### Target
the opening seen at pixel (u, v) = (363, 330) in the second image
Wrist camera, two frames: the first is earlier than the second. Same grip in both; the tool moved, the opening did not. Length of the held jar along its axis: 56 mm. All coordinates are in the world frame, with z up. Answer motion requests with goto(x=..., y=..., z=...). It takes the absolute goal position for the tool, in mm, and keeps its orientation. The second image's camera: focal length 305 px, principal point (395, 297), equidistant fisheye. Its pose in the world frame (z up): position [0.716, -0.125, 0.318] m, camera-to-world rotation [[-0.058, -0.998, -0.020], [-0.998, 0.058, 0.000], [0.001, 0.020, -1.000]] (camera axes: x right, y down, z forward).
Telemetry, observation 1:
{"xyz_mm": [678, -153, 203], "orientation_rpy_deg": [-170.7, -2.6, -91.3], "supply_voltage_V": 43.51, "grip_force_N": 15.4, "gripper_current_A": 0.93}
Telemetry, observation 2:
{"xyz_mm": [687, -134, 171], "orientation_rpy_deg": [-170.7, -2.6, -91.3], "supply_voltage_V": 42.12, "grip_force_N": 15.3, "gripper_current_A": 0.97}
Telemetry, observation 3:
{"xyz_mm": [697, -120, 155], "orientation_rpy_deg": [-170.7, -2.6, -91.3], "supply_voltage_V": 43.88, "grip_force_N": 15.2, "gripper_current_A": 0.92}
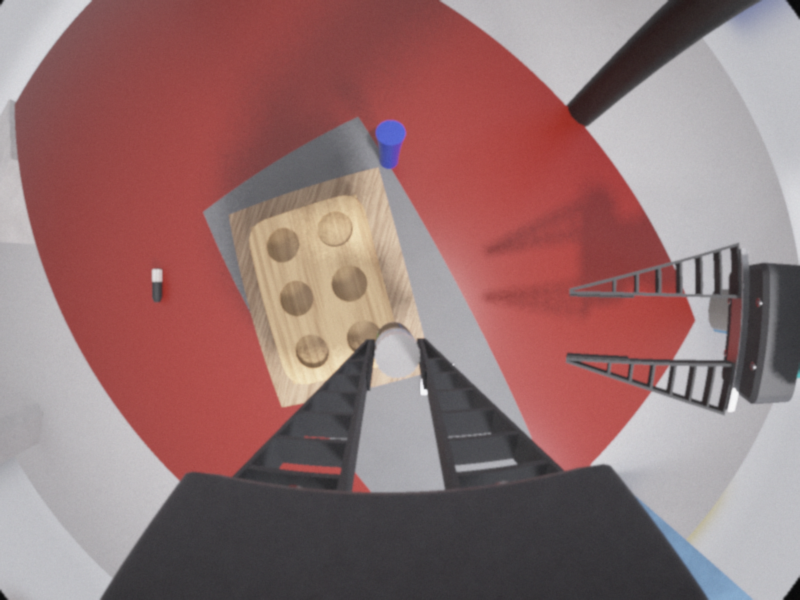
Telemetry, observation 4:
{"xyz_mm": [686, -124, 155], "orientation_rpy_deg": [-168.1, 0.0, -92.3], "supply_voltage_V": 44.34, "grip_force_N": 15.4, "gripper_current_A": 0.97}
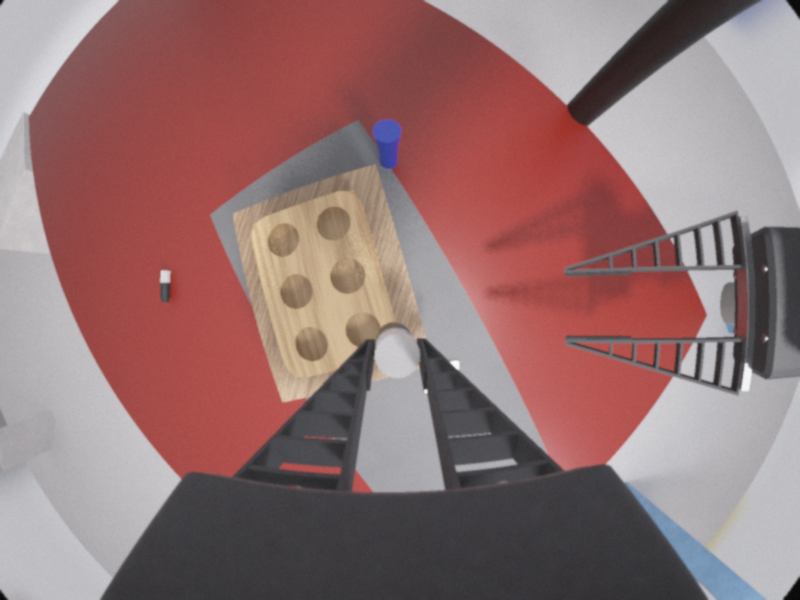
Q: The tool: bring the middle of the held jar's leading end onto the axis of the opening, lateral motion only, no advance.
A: goto(x=688, y=-100, z=155)
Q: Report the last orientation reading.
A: [-168.1, 0.0, -92.3]
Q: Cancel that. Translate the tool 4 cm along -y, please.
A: goto(x=686, y=-164, z=155)
